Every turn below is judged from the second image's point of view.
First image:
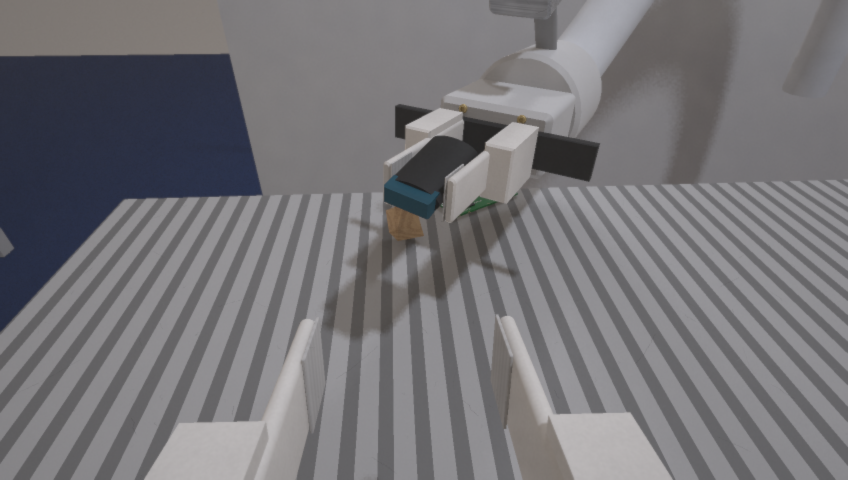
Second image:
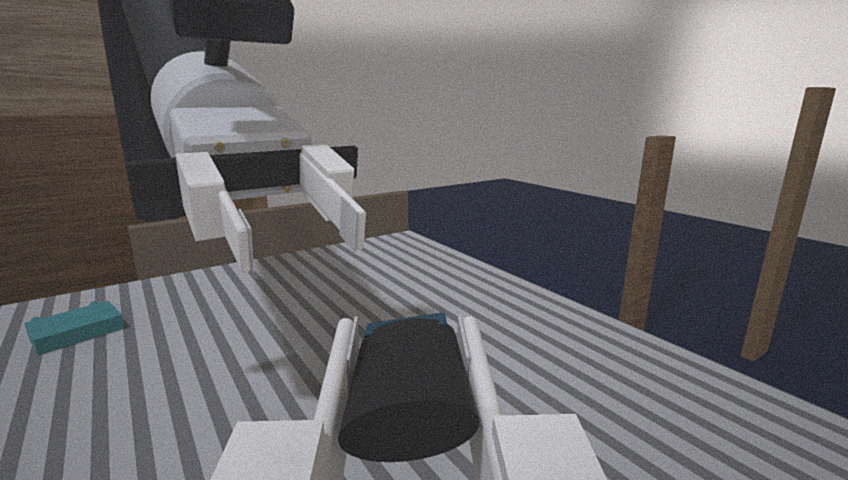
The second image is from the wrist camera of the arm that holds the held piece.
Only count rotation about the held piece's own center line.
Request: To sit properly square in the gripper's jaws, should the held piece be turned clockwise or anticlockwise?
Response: clockwise
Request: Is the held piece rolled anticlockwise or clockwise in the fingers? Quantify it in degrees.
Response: anticlockwise, 8 degrees
